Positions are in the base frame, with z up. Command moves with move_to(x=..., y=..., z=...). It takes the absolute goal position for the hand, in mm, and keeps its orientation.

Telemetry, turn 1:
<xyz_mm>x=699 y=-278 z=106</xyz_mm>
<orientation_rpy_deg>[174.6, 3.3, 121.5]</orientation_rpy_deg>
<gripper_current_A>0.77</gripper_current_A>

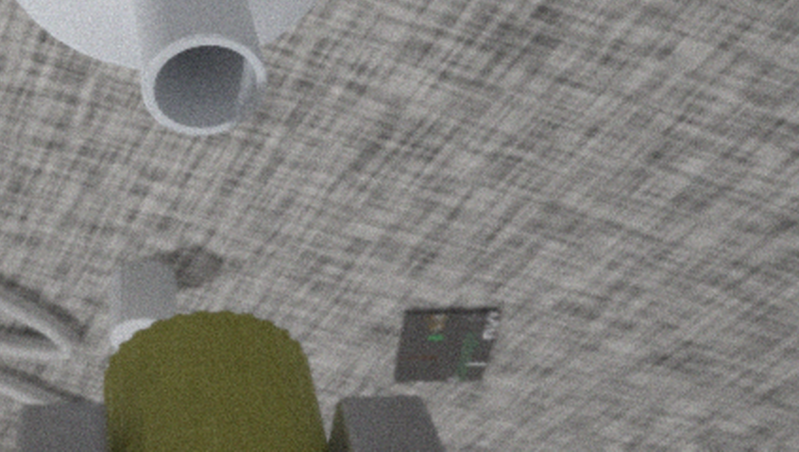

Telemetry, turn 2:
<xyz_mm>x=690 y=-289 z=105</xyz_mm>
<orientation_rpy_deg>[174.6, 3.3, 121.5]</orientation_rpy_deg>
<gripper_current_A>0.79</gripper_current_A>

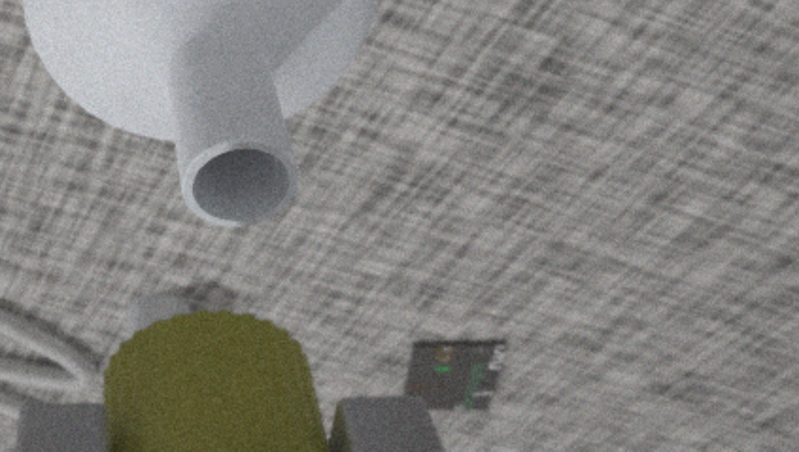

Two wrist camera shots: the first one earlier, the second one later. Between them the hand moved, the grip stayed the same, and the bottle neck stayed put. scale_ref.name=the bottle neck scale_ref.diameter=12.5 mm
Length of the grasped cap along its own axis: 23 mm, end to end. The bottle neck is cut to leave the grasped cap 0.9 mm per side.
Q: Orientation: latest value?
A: [174.6, 3.3, 121.5]
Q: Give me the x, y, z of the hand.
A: x=690 y=-289 z=105
